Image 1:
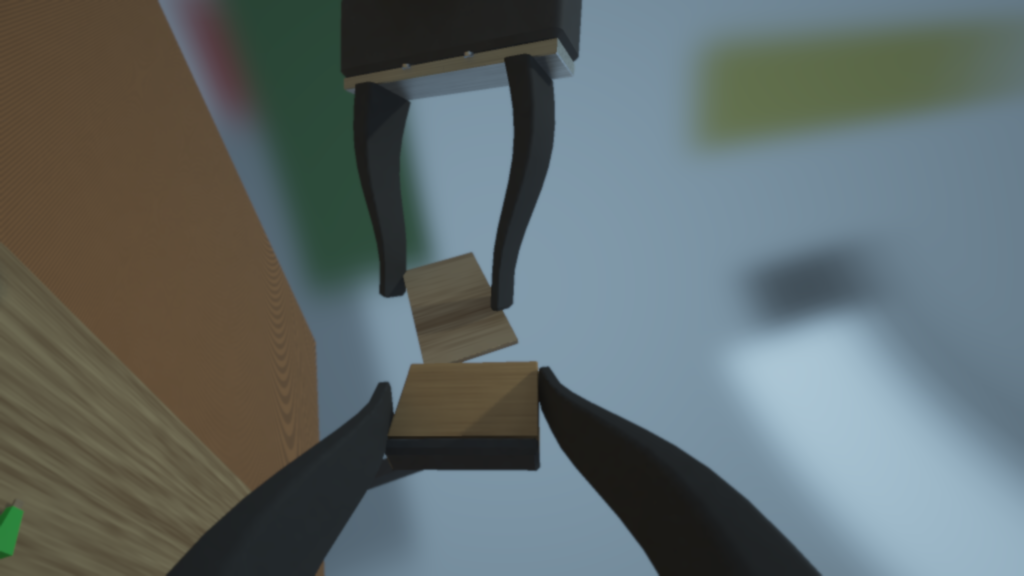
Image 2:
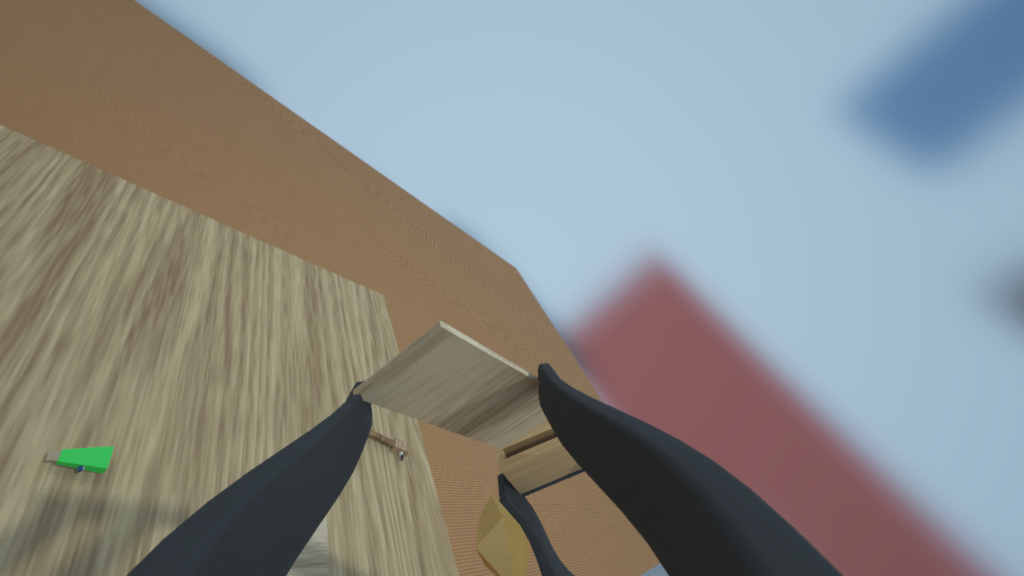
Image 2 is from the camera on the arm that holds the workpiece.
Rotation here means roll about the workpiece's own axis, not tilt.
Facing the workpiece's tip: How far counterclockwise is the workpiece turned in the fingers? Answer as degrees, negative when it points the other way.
-7
